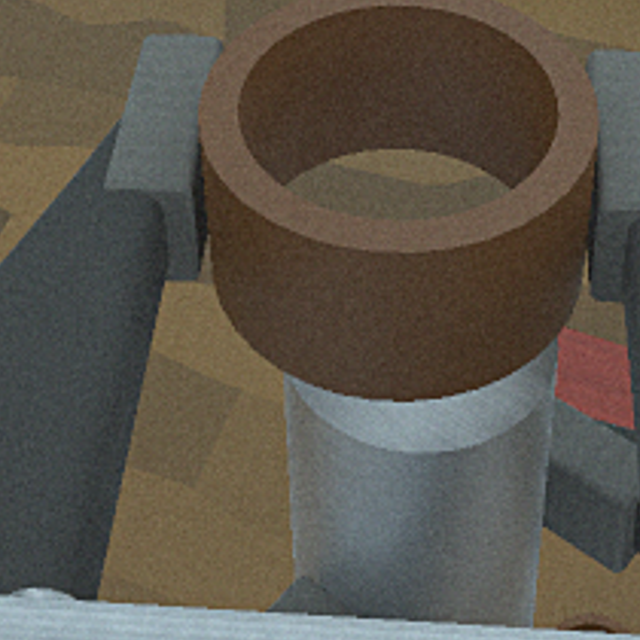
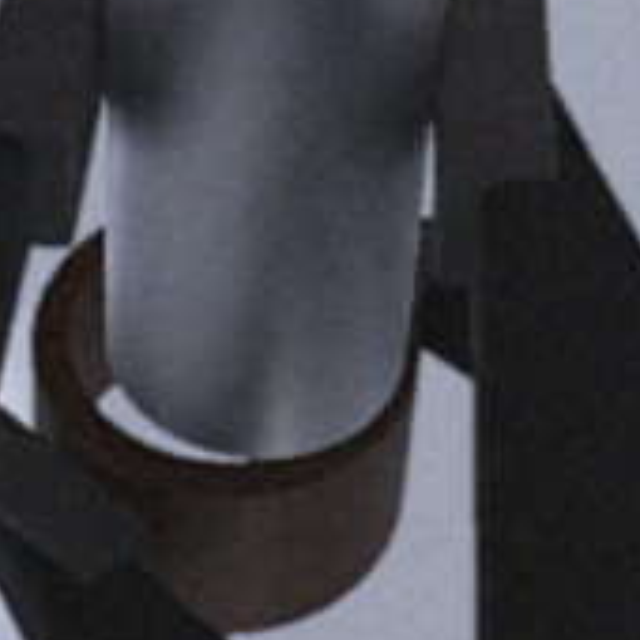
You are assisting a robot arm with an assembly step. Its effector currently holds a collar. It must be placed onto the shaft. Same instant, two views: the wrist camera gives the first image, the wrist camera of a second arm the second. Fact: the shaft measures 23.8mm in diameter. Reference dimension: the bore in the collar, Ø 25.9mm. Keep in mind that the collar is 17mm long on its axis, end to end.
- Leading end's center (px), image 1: (396, 252)
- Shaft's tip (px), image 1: (419, 335)
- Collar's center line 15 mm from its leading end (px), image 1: (397, 123)
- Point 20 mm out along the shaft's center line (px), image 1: (422, 166)
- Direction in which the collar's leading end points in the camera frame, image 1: [0.02, 0.82, 0.57]
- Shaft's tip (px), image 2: (255, 334)
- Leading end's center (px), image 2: (226, 331)
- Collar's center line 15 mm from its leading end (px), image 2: (220, 451)
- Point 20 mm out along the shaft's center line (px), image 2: (246, 499)
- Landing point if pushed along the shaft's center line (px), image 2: (228, 287)
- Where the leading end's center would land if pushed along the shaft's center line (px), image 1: (396, 291)
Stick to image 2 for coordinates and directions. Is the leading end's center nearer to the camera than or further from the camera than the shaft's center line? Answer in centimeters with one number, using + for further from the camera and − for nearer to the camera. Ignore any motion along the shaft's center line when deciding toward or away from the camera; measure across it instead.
0.48
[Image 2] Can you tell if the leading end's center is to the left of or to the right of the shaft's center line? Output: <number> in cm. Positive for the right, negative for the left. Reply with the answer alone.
-0.24
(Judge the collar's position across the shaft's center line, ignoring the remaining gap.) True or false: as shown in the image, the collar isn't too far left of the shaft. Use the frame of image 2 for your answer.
False
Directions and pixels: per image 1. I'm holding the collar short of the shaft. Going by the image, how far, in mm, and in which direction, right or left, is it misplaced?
2.1 mm, left
